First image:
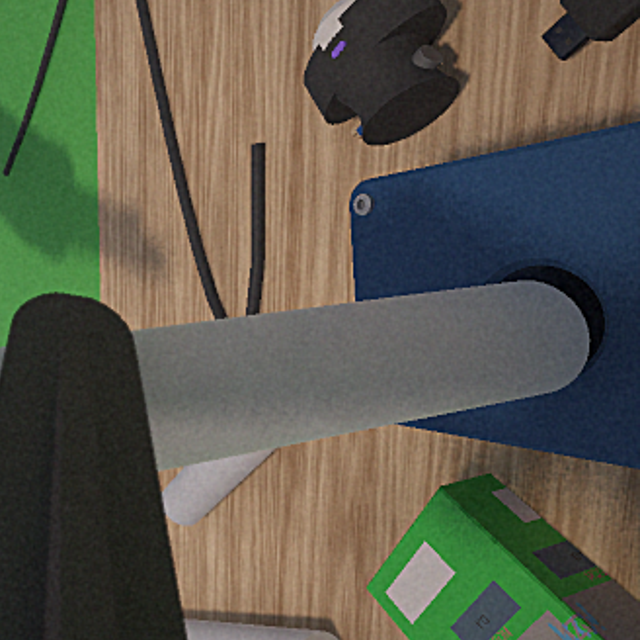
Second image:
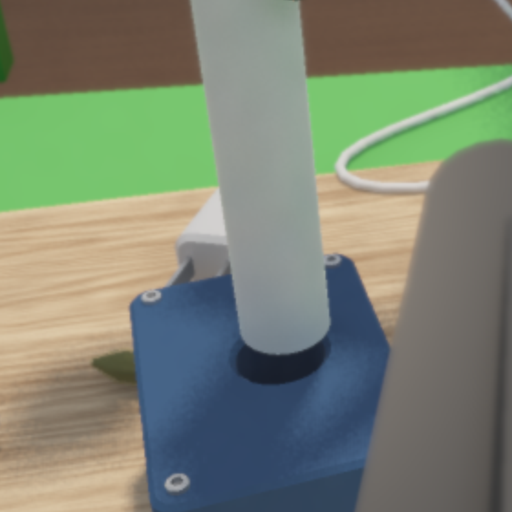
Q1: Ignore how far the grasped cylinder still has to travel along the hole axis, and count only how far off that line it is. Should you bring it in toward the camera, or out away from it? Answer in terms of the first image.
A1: Out away from it
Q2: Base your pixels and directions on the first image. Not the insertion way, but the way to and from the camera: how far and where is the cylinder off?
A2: 1 mm too close to the camera
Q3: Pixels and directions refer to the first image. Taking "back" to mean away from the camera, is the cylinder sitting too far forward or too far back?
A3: too far forward
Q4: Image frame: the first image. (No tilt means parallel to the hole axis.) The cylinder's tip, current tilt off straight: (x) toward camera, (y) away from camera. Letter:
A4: x
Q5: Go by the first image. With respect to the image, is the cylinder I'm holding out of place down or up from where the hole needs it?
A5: down
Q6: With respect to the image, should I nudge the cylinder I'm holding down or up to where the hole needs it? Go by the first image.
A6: up
